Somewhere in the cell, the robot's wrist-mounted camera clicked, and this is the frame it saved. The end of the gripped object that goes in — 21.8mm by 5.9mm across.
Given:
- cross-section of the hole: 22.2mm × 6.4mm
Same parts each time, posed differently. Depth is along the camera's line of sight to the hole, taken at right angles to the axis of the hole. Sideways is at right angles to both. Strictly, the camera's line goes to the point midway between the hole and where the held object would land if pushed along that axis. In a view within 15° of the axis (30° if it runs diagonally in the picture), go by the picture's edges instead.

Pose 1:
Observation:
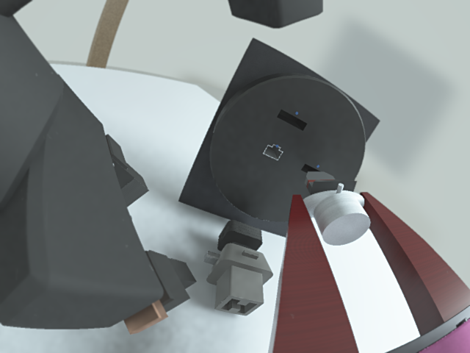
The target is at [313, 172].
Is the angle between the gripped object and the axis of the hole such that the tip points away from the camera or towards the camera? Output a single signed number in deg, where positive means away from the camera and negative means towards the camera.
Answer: 0
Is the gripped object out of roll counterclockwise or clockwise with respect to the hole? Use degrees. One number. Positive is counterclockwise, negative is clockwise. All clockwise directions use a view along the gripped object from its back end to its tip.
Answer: 26
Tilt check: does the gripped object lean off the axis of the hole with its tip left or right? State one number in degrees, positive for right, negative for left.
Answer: 0
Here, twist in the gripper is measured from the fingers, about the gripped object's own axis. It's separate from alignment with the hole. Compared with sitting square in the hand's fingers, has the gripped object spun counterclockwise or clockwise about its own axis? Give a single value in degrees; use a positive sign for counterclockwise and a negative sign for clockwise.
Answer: 0
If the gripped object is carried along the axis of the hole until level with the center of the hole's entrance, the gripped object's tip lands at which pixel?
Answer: [313, 169]

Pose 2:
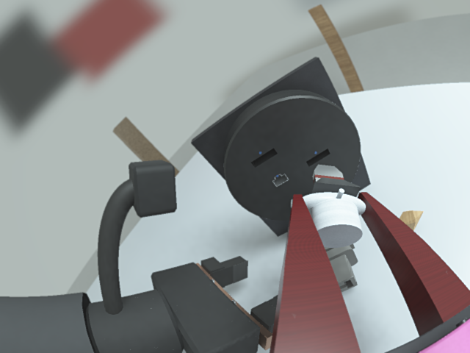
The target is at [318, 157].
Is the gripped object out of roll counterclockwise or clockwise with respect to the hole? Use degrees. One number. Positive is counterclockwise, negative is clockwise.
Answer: -36
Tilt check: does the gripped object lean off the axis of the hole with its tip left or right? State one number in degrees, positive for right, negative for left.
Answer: 15
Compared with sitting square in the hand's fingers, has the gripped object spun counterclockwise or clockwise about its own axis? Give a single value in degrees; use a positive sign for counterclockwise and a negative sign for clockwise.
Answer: 1
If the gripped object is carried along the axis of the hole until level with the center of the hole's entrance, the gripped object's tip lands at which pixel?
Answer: [315, 152]

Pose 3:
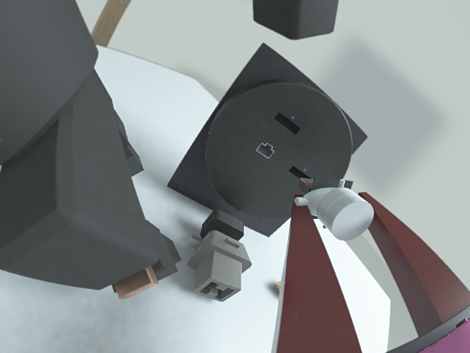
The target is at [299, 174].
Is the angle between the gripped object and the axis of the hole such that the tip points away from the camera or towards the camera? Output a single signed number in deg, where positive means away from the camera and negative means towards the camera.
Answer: 4
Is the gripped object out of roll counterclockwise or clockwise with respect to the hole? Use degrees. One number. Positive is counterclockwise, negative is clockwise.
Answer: 24
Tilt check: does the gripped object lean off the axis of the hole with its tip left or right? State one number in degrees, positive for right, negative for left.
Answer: -13
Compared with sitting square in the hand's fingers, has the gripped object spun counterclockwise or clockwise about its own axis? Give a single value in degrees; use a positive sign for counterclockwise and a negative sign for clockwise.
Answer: -10
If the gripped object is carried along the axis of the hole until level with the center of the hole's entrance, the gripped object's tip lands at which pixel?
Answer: [300, 168]

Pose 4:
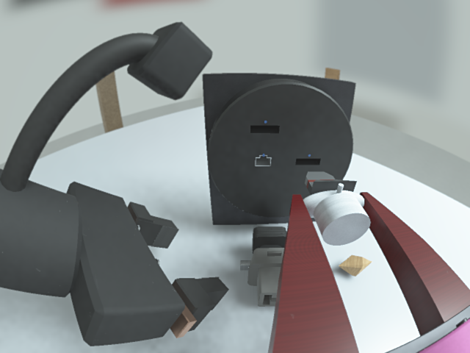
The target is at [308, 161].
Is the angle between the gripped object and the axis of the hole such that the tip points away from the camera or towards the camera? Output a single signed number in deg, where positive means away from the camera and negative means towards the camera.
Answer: 0
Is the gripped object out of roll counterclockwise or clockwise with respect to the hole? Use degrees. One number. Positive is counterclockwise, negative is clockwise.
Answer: 0
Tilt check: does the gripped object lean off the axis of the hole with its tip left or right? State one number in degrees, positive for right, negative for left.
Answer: 0
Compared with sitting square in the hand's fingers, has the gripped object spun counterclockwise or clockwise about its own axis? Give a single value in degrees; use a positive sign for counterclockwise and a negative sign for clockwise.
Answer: 0
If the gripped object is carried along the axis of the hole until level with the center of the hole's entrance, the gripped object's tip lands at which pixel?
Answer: [308, 161]

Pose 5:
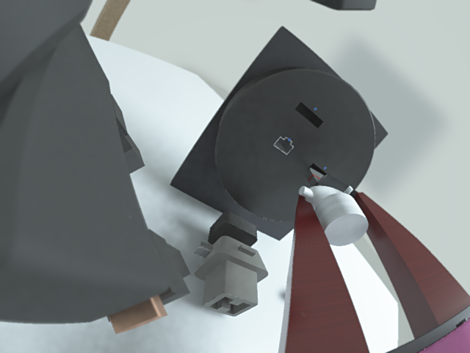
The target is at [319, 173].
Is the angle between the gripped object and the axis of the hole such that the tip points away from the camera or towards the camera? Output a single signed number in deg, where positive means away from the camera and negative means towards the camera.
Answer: -1
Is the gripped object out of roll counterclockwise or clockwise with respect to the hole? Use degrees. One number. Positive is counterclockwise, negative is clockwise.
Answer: 7
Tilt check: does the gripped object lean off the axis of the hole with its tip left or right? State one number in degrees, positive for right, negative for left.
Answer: 0
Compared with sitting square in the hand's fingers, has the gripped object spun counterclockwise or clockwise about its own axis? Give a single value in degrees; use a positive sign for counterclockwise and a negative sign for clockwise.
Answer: -29
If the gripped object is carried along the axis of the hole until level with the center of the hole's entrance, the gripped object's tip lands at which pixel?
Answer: [314, 172]

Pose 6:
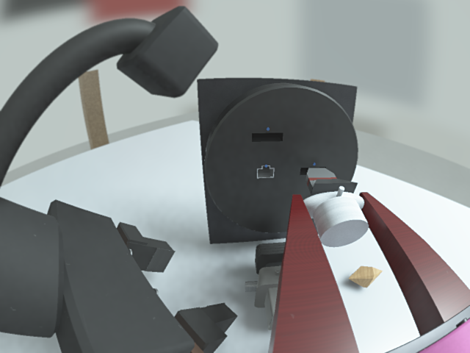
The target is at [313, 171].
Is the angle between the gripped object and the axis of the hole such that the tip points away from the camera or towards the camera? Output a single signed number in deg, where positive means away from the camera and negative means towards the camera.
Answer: -4
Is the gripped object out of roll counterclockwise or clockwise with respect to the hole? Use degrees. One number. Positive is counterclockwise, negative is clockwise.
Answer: 0
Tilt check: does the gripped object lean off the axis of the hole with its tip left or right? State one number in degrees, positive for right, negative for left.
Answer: 10
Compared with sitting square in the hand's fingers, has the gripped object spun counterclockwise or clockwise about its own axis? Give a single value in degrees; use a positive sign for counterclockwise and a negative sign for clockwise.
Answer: 0
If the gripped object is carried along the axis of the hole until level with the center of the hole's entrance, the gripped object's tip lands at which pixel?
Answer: [313, 166]

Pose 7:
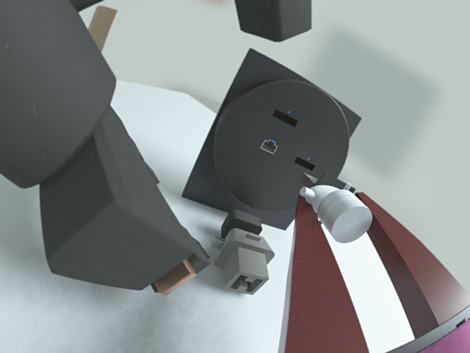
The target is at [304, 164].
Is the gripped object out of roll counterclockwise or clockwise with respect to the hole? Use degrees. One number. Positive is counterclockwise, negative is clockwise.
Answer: -1
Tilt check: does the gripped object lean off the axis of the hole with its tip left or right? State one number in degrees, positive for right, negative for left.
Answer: -5
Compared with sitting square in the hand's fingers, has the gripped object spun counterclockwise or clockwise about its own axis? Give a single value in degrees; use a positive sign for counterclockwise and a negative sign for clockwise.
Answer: -27
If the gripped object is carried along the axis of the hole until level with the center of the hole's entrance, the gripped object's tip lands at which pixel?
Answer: [295, 159]

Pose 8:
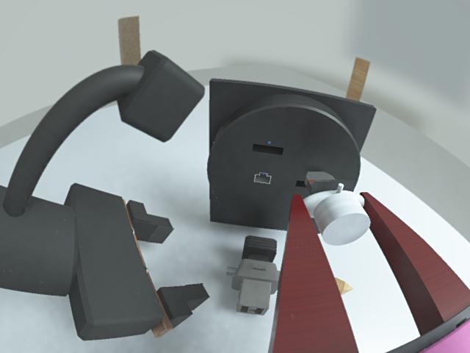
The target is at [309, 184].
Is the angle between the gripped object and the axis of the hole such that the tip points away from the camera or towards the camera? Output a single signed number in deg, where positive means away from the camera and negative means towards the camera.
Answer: 4
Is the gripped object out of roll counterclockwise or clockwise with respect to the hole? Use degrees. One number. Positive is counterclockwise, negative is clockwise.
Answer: 4
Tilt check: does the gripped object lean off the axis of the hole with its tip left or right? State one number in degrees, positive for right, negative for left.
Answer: -10
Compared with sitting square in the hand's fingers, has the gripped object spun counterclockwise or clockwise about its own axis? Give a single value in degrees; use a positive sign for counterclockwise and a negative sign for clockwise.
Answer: 0
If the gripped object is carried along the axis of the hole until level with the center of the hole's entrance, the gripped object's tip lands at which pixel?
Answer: [314, 171]
